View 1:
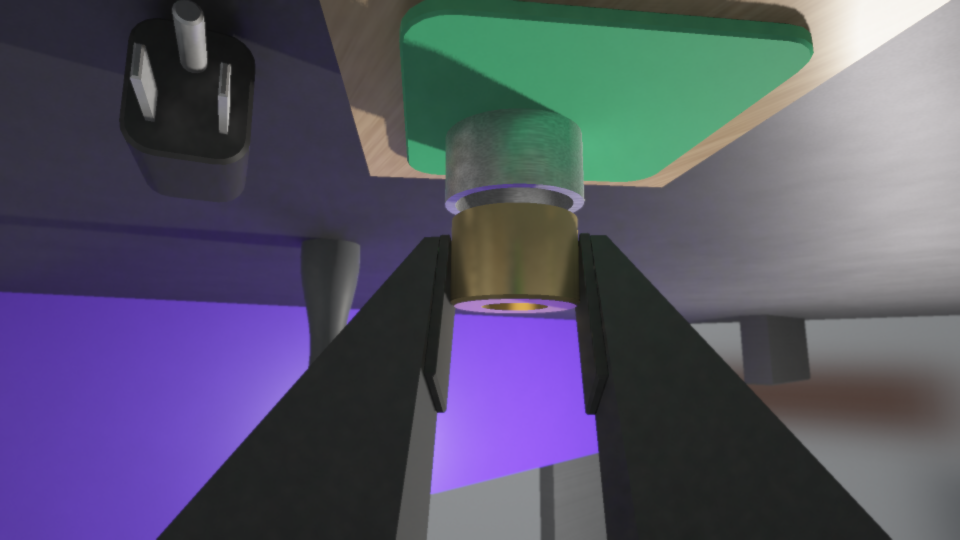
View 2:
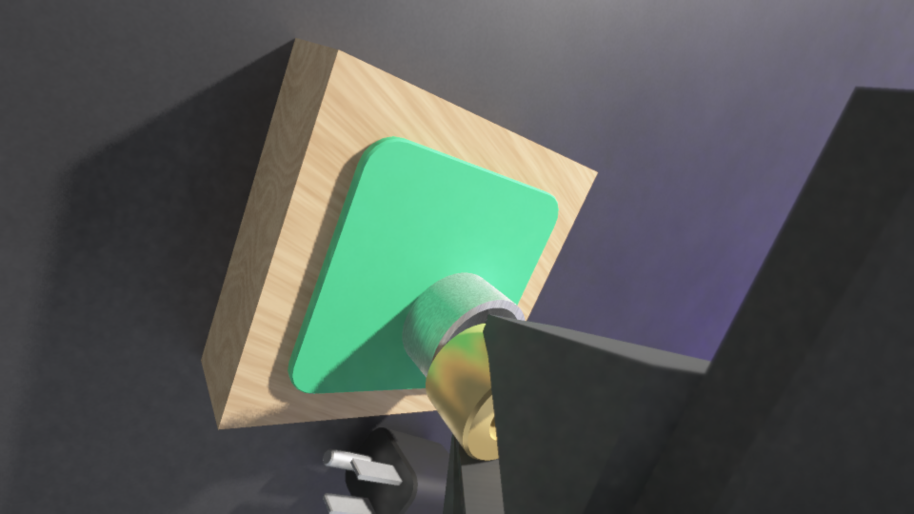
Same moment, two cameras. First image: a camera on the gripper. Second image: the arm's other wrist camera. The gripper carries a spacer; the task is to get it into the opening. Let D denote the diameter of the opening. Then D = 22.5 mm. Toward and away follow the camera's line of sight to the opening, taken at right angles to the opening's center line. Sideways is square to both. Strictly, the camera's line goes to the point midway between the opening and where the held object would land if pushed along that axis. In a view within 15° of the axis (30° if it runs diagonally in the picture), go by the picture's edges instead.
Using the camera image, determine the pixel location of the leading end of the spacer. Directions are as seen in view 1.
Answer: (514, 222)
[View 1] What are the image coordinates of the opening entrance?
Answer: (514, 205)
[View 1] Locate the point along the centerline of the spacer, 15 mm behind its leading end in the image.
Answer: (514, 306)
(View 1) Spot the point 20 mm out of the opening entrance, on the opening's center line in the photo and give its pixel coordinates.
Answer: (515, 310)
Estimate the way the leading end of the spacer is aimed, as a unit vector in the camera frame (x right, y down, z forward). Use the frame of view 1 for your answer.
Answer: [0.01, -0.98, 0.19]
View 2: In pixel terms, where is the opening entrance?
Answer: (480, 350)
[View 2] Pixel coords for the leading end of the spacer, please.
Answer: (472, 367)
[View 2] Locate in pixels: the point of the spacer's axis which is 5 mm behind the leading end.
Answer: (485, 382)
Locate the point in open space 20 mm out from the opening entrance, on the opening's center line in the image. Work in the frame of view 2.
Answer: (540, 408)
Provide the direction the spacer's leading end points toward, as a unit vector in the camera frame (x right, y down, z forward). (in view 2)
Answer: [-0.51, -0.43, 0.74]
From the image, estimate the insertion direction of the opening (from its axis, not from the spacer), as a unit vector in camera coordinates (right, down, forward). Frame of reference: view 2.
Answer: [-0.54, -0.42, 0.72]
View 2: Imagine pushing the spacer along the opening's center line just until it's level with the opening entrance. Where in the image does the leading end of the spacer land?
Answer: (459, 354)
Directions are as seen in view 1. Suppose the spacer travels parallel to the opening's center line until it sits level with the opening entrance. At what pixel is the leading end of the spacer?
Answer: (513, 196)
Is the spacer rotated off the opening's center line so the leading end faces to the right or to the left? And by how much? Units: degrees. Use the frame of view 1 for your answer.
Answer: 0°
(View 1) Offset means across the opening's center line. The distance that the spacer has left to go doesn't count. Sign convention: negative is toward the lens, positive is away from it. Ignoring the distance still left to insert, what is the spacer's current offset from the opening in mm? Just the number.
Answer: -6.0
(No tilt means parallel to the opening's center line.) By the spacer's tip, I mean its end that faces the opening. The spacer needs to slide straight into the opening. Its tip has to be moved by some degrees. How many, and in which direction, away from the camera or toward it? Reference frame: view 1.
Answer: 2 degrees, toward the camera.
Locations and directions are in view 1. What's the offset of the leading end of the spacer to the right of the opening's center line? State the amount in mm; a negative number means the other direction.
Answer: 0.0
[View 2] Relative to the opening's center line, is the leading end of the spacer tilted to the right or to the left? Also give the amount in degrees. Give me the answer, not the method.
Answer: right, 2°
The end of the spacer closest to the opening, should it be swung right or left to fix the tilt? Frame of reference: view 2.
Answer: It should be swung left.
